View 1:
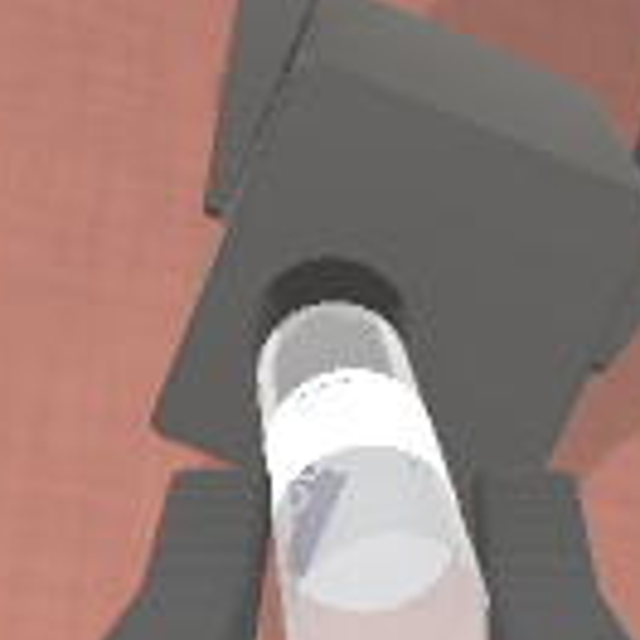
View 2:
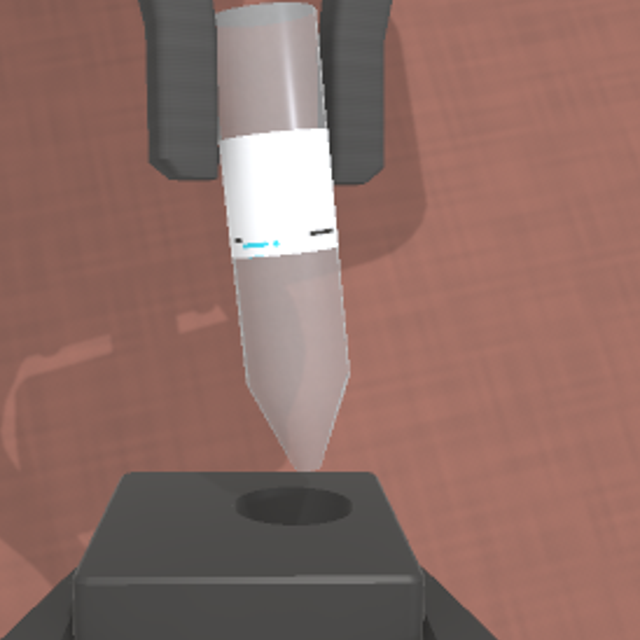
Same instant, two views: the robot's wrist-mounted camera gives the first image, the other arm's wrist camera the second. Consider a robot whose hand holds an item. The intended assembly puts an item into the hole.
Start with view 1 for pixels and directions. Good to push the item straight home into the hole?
Not yet. Swing the item's tail end 6 deg left, pivoting on its tip. Move the item 2.9 mm farther from the camera. Then slide it straight in.
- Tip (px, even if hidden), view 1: (322, 327)
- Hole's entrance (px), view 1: (331, 337)
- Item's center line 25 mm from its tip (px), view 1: (344, 427)
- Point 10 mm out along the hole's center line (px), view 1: (328, 369)
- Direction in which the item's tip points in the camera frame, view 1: [-0.12, -0.31, 0.94]
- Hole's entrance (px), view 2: (293, 505)
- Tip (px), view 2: (307, 467)
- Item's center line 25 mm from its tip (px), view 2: (288, 286)
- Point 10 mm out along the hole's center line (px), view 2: (294, 435)
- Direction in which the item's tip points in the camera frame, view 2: [0.11, 0.98, 0.18]
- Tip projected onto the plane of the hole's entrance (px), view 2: (306, 510)
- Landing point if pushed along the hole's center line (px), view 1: (324, 309)

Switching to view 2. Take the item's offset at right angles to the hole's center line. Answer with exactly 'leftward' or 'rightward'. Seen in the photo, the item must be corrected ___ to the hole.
leftward

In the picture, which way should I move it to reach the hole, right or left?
left
